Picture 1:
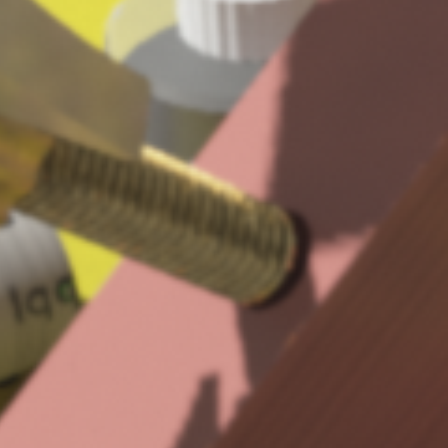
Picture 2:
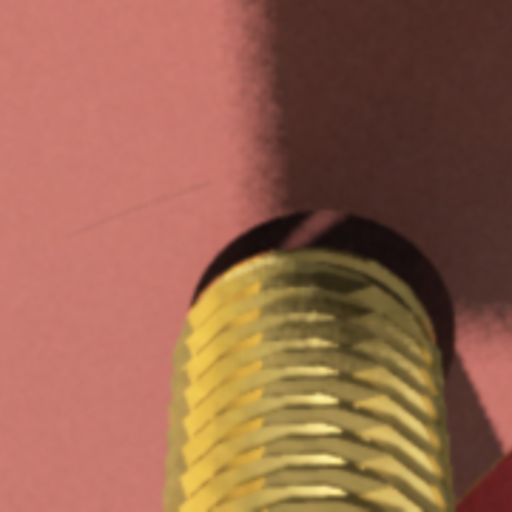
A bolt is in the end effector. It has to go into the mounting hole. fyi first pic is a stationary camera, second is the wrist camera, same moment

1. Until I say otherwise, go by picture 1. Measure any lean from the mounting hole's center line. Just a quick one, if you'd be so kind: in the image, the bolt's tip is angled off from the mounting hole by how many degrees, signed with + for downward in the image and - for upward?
-3°
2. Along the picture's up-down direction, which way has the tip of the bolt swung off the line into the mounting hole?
Upward
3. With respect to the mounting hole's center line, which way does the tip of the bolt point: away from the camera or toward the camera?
Away
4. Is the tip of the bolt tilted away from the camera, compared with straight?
Yes
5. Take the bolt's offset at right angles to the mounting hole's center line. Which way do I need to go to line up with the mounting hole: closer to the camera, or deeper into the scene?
Closer to the camera.
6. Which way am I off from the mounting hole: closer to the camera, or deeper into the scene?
Deeper into the scene.
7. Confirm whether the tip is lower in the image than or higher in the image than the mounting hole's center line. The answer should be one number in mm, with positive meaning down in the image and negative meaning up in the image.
+0.4
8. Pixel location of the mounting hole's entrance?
(271, 260)
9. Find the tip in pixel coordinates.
(256, 255)
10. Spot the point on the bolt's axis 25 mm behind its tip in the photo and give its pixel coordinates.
(143, 206)
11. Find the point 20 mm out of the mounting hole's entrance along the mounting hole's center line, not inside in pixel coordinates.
(178, 211)
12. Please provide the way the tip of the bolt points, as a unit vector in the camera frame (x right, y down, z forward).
[0.55, 0.33, 0.77]
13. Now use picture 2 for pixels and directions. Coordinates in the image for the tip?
(307, 354)
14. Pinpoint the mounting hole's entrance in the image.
(321, 332)
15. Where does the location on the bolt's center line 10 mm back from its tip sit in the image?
(308, 459)
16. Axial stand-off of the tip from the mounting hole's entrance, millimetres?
2.5 mm
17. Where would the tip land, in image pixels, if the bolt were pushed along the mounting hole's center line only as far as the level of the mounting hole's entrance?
(309, 333)
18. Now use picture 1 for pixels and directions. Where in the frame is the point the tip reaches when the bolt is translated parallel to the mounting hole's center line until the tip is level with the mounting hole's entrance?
(267, 261)
